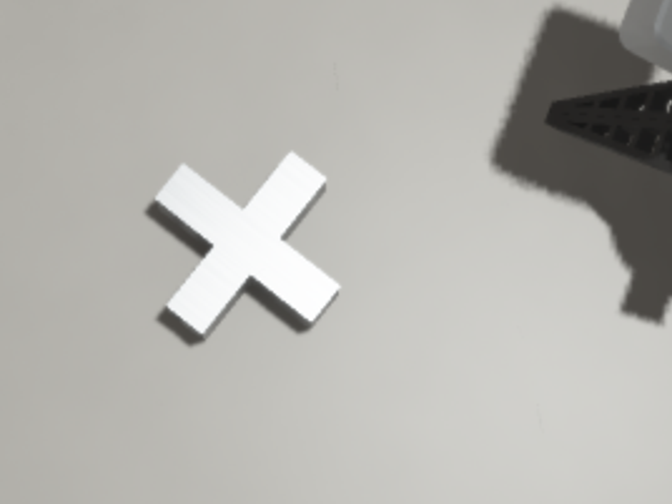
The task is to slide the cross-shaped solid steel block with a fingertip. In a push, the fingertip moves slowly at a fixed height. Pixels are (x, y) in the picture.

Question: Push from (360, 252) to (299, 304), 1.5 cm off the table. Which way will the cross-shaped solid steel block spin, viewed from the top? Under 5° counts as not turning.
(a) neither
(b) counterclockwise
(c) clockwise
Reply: c
